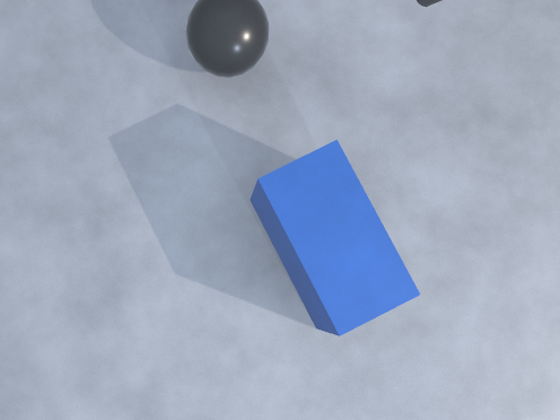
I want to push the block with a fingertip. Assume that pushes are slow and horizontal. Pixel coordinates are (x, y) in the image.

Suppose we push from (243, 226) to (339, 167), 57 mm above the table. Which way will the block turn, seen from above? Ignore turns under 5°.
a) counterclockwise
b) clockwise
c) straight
b

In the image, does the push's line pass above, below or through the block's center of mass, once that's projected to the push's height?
Above it

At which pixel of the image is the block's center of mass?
(325, 242)

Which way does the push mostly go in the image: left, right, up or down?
right
